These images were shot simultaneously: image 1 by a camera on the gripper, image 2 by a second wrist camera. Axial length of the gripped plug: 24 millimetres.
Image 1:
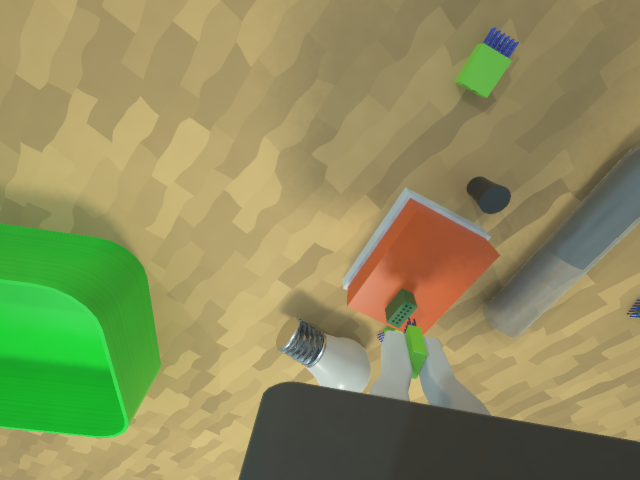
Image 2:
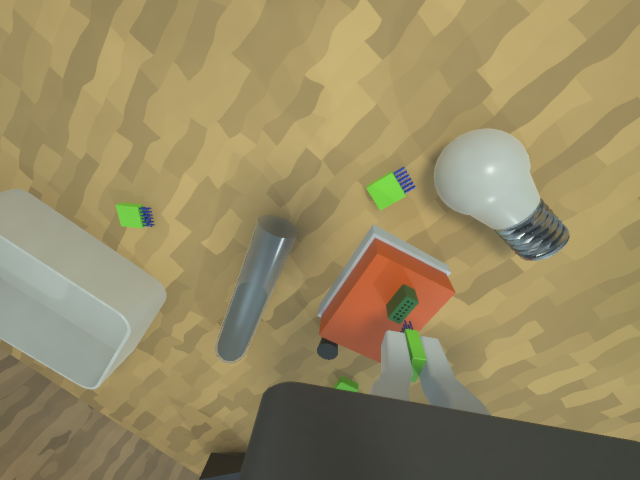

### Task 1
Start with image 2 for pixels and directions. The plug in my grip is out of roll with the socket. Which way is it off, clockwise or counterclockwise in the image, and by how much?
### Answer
Counterclockwise, by 19°.

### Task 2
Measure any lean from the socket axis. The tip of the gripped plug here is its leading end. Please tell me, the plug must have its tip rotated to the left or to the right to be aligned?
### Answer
To the right.

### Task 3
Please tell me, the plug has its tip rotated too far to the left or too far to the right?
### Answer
Too far to the left.

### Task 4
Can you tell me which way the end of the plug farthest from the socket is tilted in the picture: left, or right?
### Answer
Right

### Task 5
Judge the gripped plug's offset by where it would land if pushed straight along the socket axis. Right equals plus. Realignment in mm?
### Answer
2 mm

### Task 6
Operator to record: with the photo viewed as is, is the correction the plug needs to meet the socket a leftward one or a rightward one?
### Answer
Rightward

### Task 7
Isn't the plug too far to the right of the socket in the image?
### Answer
No

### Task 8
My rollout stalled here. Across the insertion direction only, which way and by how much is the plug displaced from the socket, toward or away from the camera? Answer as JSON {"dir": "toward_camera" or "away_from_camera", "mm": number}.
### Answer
{"dir": "away_from_camera", "mm": 2}

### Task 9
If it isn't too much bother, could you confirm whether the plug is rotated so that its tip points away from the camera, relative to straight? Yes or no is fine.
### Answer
No
